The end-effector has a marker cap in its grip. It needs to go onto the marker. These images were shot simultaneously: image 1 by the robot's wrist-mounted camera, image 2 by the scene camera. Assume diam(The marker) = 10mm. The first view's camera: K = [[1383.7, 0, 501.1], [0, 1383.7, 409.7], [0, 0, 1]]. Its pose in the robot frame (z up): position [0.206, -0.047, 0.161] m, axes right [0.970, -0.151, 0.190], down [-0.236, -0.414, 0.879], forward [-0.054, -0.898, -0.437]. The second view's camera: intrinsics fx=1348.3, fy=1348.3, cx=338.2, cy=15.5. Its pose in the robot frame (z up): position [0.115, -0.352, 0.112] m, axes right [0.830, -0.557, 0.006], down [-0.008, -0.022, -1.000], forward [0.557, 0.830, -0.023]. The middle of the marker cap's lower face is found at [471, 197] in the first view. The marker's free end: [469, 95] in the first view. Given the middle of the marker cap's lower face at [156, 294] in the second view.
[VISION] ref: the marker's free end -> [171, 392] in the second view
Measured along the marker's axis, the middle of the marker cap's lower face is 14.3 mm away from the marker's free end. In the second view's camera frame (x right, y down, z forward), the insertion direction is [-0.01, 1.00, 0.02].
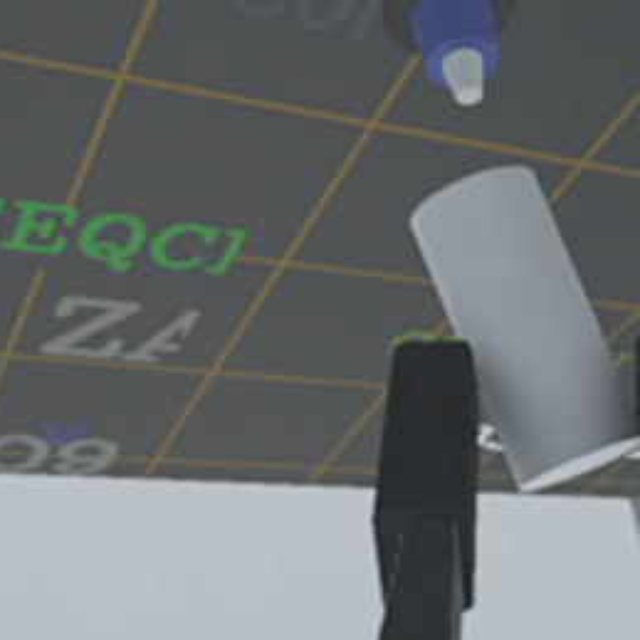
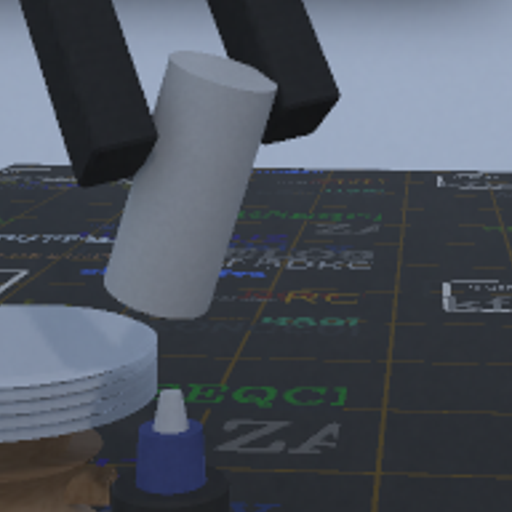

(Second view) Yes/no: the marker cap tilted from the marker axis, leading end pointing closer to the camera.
no
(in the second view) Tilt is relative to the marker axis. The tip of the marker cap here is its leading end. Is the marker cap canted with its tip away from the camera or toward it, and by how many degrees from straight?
Tip away from the camera, 11°
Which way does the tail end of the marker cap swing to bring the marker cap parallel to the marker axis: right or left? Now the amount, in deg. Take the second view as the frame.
16° left
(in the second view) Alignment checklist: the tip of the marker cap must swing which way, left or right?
right
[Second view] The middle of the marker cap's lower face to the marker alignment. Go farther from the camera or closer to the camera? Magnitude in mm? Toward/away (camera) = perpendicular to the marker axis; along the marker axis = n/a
1.2 mm farther
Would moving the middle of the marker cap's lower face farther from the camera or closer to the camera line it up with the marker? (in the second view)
farther
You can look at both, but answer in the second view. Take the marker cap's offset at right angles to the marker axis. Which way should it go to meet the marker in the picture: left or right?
Right
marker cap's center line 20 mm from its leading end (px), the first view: [536, 353]
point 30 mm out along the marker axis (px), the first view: [517, 306]
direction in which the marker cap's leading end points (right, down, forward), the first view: [-0.37, -0.91, 0.16]
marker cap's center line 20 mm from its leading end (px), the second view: [195, 163]
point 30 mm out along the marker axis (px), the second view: [171, 181]
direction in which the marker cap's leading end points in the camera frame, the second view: [-0.30, 0.94, 0.18]
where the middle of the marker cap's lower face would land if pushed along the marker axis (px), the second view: [155, 395]
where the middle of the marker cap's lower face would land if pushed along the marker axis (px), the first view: [450, 101]
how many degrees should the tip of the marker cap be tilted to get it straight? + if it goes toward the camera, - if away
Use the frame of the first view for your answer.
-17°
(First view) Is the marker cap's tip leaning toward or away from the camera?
It's leaning toward the camera.
